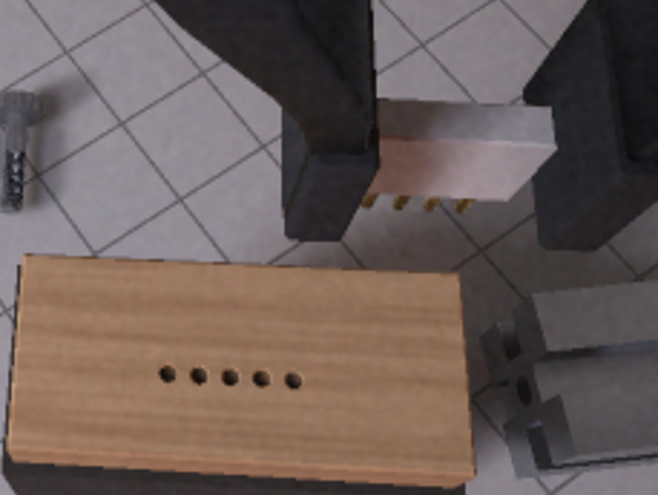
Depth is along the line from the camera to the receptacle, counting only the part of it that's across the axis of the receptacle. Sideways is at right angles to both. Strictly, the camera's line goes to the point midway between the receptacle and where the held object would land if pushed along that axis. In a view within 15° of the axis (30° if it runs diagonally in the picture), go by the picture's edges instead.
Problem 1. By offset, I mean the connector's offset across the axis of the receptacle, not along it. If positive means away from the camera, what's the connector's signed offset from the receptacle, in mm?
+26 mm
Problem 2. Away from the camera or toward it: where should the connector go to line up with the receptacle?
Toward it
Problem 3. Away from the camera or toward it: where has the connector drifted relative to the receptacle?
Away from it
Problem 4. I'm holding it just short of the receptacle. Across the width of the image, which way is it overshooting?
To the right.
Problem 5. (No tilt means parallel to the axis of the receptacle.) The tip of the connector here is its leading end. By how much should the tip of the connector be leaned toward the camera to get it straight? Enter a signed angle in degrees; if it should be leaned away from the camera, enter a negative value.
-2°
